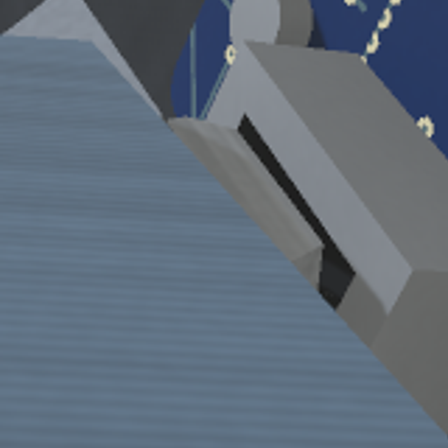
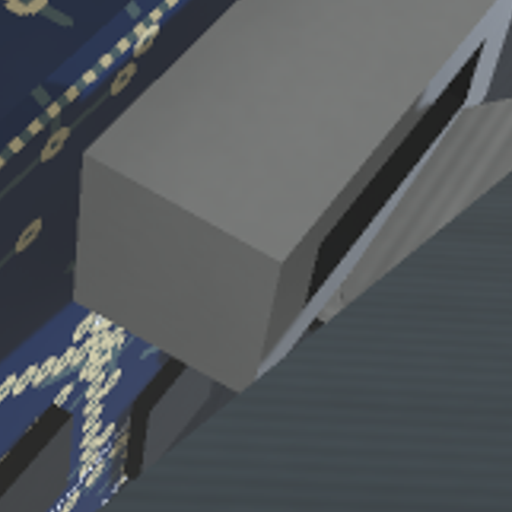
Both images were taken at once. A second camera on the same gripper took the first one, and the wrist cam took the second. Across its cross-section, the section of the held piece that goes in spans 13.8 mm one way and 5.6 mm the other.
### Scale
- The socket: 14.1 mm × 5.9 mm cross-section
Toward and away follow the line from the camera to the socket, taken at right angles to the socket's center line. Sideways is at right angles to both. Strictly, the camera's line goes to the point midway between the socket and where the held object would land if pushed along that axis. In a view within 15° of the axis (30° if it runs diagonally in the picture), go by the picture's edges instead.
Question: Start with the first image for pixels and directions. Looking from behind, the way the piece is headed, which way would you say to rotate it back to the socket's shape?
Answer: Clockwise.
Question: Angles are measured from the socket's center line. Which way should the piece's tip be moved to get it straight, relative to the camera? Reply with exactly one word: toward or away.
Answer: away
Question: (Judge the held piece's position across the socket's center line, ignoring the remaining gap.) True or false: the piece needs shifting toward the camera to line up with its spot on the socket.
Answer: False
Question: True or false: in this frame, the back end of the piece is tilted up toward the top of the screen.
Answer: False
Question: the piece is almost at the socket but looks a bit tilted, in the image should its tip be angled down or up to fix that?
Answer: its tip should be angled down.
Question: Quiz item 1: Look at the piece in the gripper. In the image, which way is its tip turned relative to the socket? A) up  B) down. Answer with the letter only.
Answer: A
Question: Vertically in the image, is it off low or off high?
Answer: High
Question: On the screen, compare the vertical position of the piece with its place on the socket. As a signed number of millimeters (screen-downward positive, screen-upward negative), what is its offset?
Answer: -1 mm
